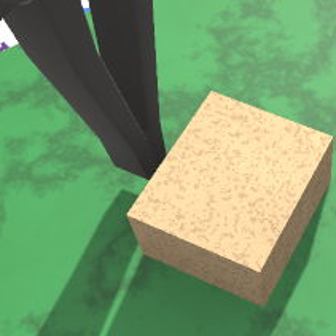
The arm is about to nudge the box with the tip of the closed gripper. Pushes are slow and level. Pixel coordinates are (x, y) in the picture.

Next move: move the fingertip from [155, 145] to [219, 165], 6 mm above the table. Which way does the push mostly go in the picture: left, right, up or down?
right

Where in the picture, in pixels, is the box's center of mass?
[236, 196]

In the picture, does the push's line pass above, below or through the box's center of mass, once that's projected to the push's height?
Above it

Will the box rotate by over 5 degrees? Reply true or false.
true
